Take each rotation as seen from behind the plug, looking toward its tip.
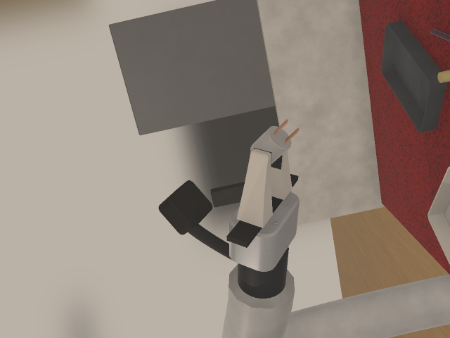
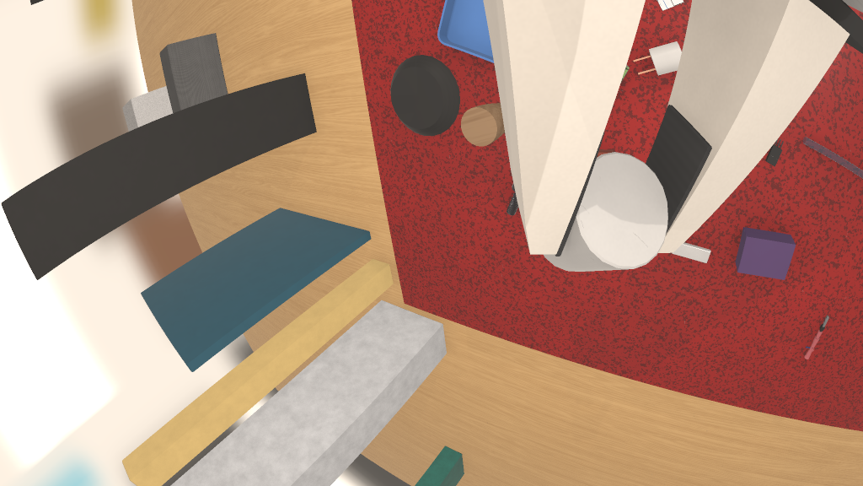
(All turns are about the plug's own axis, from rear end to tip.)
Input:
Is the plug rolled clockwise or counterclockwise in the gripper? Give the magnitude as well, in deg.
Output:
13° clockwise
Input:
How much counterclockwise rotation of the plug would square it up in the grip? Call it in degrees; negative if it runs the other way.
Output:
13
